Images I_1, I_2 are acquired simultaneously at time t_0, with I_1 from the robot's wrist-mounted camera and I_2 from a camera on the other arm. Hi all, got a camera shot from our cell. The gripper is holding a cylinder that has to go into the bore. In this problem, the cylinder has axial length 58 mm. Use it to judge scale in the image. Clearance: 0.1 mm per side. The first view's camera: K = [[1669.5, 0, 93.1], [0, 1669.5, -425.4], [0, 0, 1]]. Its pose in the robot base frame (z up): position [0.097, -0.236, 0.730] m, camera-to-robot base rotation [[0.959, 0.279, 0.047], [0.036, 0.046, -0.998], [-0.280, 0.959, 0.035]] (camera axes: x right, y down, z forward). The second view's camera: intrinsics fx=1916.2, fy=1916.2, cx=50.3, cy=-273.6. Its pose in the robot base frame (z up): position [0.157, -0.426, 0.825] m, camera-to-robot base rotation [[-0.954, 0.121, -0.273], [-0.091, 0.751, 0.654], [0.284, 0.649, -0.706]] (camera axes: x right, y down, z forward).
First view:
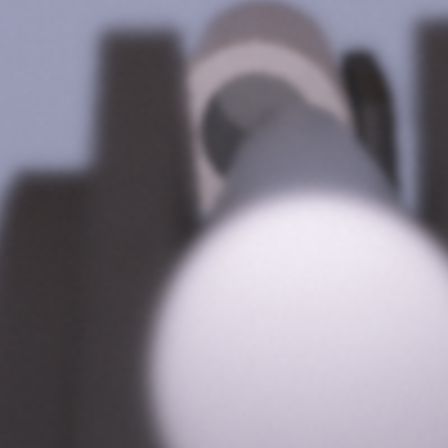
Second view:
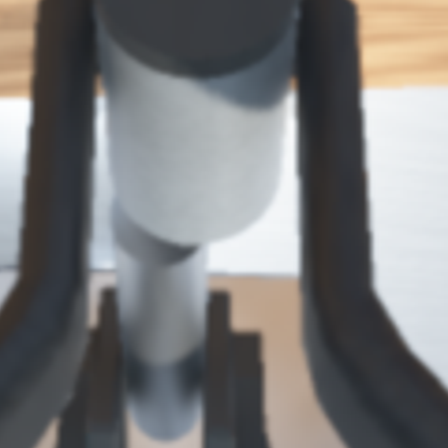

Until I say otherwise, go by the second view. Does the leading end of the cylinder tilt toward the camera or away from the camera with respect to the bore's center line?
Toward
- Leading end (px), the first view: (299, 165)
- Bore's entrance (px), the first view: (258, 133)
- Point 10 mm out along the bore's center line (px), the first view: (255, 165)
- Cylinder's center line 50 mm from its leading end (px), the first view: (315, 311)
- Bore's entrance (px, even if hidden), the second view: (195, 163)
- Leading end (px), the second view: (159, 216)
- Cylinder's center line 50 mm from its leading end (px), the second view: (164, 384)
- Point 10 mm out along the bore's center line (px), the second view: (194, 227)
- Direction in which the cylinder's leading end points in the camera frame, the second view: [-0.06, -0.51, -0.86]
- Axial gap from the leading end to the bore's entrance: 6.9 mm
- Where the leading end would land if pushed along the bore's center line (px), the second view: (158, 172)
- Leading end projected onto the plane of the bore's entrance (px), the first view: (298, 143)
